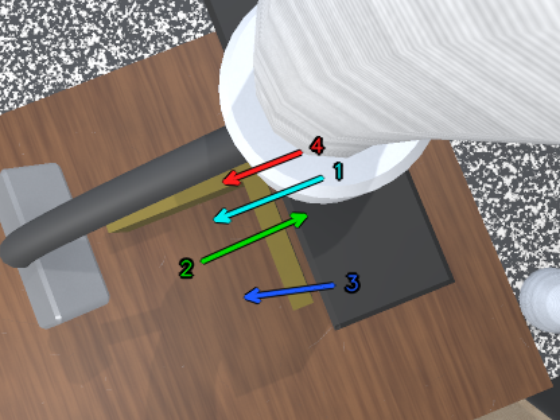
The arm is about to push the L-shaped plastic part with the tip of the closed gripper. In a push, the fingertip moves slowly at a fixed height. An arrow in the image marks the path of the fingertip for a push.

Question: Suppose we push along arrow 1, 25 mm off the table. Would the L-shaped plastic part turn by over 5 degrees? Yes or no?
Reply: No
